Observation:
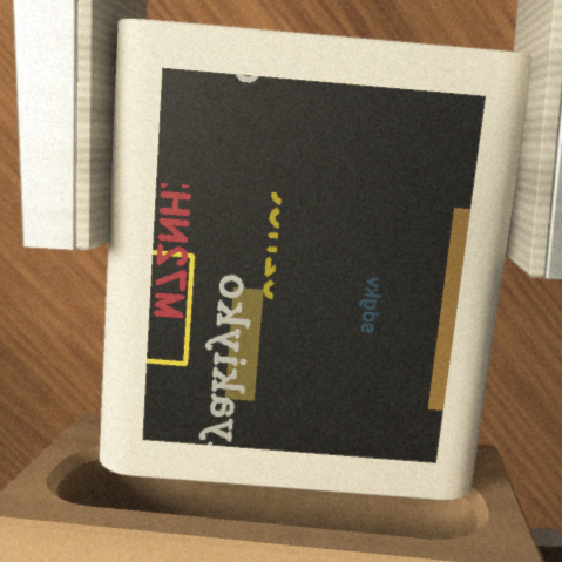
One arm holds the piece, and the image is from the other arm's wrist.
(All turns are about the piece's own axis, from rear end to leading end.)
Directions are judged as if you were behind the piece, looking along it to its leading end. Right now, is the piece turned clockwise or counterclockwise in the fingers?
Counterclockwise
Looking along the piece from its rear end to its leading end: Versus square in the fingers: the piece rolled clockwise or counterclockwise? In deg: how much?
Counterclockwise, 6.6°
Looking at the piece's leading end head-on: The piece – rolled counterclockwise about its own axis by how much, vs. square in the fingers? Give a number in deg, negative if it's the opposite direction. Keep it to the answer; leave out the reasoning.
-6.6
